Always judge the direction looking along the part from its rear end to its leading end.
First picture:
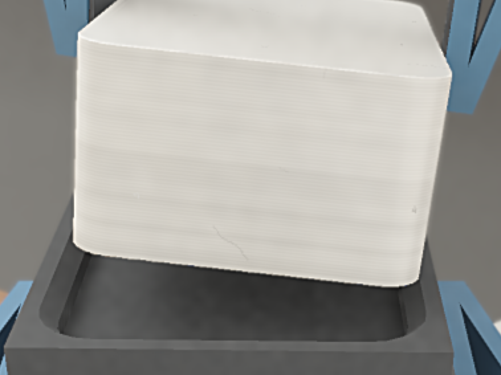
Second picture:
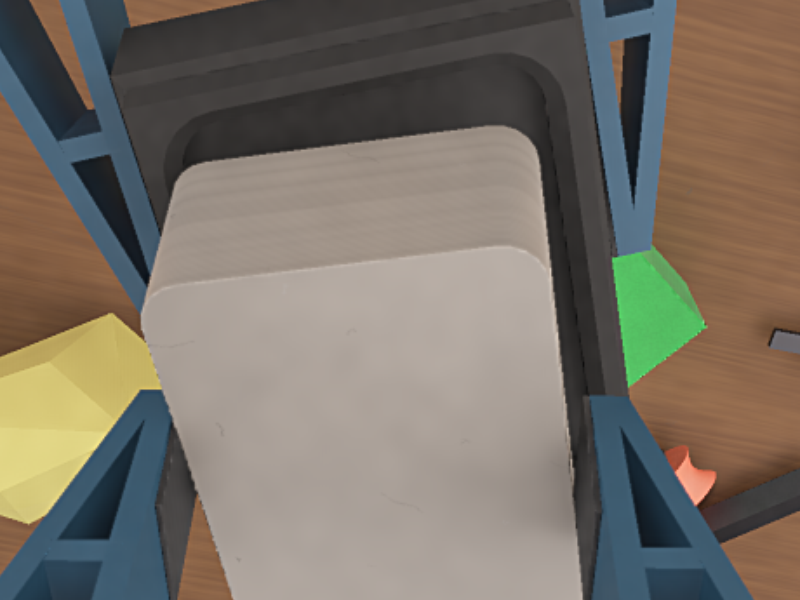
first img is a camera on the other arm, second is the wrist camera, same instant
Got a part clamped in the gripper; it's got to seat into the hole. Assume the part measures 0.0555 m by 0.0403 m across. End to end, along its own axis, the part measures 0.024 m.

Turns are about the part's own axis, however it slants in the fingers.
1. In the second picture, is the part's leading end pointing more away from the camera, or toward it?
away

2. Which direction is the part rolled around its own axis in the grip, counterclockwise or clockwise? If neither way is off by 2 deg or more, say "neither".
counterclockwise
